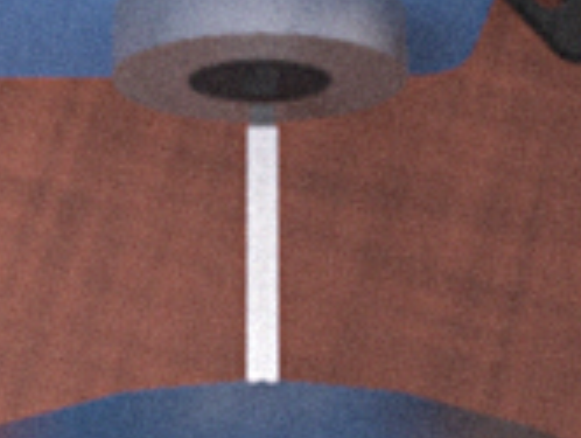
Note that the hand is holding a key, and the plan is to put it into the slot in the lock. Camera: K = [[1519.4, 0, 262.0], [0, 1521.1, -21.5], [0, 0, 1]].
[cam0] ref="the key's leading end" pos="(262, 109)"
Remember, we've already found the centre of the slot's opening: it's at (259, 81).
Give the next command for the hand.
It's lined up and straight, so guide it straight in.
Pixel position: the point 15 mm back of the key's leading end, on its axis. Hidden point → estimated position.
(262, 266)
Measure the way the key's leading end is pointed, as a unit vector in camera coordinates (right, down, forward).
[0.00, -0.93, 0.37]
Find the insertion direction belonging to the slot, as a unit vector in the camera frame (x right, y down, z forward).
[0.00, -0.93, 0.37]
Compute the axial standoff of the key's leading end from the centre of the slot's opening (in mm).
2.8
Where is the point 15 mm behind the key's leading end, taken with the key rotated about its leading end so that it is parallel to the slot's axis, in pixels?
(263, 266)
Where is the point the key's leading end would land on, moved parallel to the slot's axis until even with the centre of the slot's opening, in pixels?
(262, 81)
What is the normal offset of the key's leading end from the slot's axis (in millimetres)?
0.3
